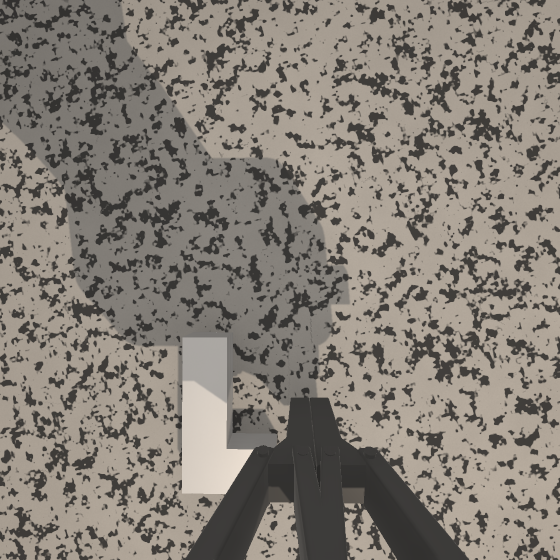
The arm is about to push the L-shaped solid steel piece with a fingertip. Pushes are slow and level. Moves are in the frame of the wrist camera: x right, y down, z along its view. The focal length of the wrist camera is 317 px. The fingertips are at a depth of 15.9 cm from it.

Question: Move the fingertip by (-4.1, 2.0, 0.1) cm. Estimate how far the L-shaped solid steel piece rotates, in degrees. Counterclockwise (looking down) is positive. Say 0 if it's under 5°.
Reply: -30

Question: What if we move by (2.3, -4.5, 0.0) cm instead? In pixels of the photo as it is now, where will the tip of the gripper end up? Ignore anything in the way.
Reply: (355, 323)
